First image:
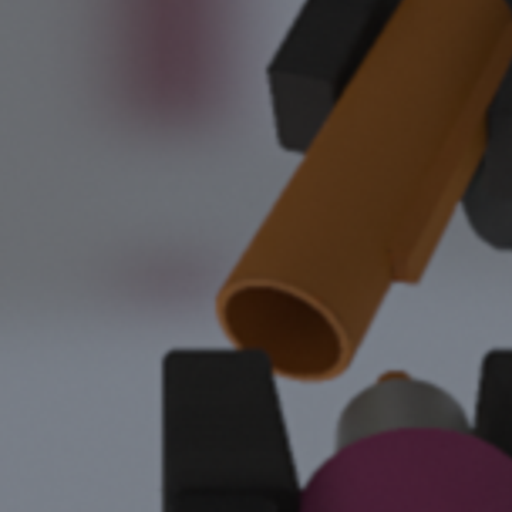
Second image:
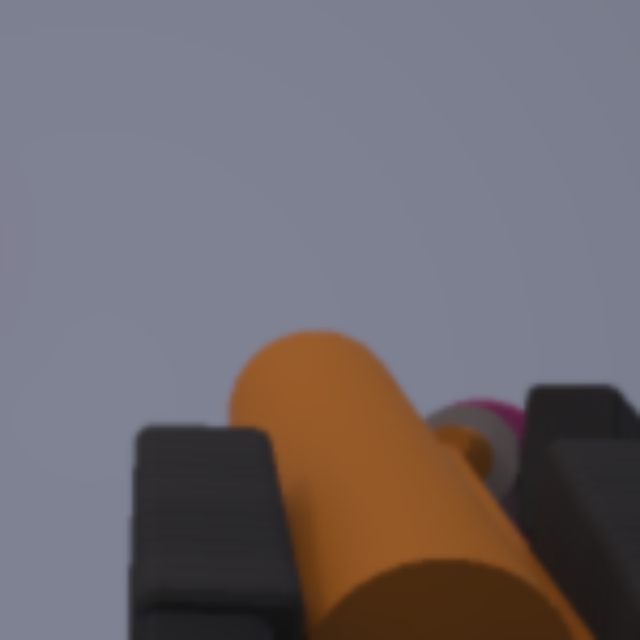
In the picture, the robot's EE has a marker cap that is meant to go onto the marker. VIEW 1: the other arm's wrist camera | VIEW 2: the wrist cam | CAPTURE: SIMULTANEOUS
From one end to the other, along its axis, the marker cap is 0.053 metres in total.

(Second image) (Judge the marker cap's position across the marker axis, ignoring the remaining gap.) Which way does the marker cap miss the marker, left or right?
left

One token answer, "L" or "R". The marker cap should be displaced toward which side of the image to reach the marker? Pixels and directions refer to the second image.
R

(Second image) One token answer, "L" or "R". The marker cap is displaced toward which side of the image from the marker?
L

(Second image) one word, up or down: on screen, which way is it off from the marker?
up

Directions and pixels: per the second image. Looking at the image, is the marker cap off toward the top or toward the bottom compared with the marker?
It's off toward the top of the image.

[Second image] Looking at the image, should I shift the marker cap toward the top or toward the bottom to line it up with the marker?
Shift it toward the bottom of the image.

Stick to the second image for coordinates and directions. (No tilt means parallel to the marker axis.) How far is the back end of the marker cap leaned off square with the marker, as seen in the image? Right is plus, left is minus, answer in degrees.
17°

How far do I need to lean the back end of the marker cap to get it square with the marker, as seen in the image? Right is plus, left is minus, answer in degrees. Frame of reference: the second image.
-17°

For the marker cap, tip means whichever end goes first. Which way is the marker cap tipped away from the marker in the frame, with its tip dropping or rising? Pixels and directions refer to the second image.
rising

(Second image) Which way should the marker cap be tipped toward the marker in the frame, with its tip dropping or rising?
dropping

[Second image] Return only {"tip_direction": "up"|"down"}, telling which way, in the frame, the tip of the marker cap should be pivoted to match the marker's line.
{"tip_direction": "down"}
